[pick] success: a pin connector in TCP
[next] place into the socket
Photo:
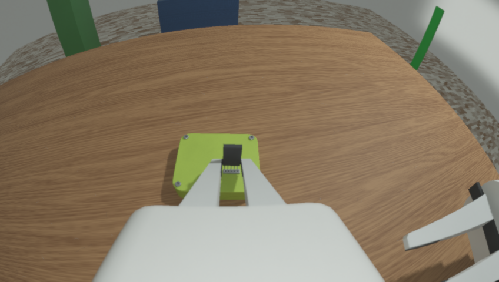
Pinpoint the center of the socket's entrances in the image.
(231, 170)
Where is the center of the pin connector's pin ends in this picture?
(230, 169)
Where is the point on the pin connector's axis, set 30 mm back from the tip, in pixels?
(232, 146)
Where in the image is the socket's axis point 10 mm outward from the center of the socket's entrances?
(231, 164)
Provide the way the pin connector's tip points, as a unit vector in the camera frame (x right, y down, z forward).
[-0.11, 0.66, 0.74]
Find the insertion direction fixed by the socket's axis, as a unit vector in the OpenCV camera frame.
[-0.06, 0.63, 0.77]
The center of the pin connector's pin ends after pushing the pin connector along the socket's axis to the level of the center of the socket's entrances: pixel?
(230, 170)
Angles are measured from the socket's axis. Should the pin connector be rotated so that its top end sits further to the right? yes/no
no
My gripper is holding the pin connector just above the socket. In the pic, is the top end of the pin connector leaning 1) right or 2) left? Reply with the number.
1
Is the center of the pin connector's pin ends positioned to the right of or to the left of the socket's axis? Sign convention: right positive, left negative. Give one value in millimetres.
-0.6
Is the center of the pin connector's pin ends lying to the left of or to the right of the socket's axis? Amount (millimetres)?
Left, 0.6 mm
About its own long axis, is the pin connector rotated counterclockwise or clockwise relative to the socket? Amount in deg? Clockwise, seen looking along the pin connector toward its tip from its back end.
Counterclockwise, 1 degree
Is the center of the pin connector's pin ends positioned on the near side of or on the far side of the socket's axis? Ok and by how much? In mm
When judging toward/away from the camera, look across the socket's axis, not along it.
Far side, 0.8 mm
